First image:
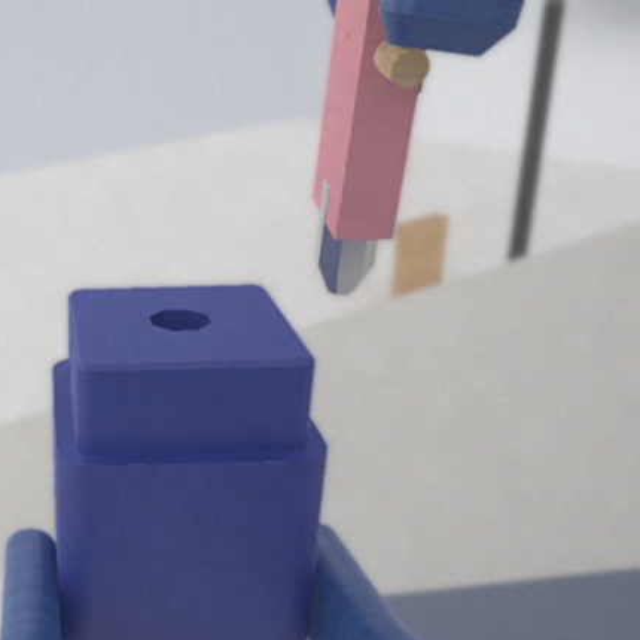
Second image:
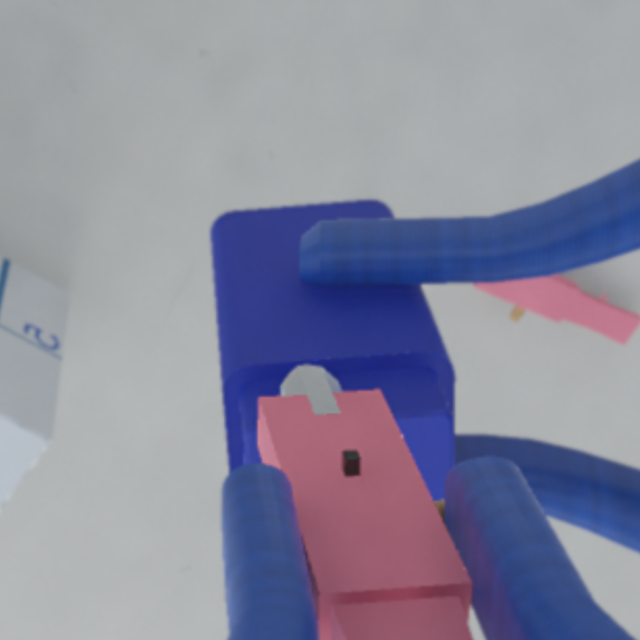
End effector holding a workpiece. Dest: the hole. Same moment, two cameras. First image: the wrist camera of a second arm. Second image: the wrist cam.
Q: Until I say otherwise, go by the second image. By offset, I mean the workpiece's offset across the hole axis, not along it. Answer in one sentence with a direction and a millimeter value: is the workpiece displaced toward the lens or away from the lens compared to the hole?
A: It is displaced 14.0 mm toward the lens.

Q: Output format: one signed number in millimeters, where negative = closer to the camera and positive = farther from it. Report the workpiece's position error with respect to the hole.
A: -14.0

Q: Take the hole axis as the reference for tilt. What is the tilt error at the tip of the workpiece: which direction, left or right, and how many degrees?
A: Left, 5°

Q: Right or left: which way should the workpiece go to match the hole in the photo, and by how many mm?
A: Right, 1.8 mm

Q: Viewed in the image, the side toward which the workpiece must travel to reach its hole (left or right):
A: Right
